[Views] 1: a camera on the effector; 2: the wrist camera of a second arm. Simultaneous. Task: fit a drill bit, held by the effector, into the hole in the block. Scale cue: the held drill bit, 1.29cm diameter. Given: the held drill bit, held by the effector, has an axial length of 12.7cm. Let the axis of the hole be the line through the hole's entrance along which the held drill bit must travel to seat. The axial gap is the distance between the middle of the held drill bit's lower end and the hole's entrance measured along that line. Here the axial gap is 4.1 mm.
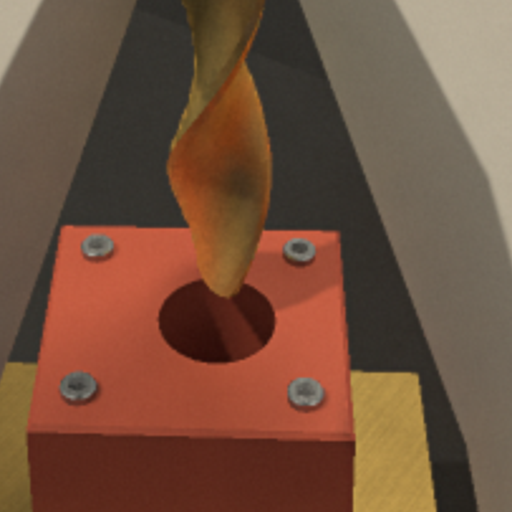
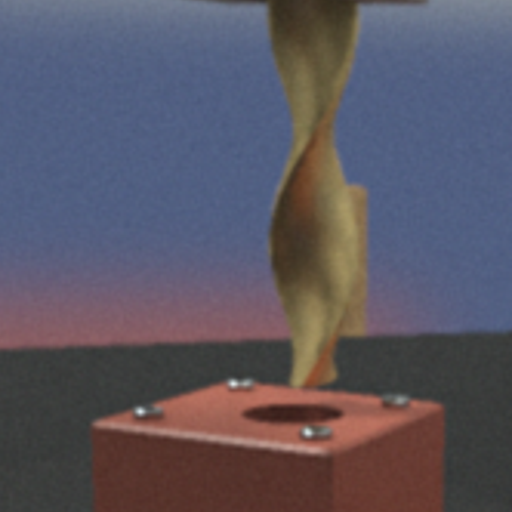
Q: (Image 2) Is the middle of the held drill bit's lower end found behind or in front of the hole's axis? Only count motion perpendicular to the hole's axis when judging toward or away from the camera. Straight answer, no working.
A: behind
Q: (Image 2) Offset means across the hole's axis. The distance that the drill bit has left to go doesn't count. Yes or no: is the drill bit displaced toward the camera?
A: No
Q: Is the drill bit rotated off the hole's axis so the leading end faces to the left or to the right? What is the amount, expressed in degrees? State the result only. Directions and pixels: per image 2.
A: 0 degrees
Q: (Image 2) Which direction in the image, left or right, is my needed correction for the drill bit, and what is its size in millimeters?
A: Left, 3 mm
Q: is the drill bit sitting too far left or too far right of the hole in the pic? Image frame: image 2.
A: too far right
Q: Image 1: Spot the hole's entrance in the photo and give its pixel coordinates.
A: (216, 319)
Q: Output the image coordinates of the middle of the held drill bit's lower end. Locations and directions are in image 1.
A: (219, 261)
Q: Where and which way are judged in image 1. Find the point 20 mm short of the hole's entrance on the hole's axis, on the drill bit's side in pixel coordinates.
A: (215, 189)
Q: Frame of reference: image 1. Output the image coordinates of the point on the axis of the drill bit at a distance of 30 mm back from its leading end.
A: (218, 62)
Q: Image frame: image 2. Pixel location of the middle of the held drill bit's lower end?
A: (313, 379)
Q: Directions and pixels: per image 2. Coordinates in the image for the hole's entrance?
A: (292, 413)
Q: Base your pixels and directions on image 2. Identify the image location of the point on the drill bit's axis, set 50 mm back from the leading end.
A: (313, 25)
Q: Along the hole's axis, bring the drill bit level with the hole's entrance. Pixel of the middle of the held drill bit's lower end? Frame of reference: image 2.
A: (313, 406)
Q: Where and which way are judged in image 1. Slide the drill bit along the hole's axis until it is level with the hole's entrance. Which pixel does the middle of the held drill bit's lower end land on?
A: (219, 286)
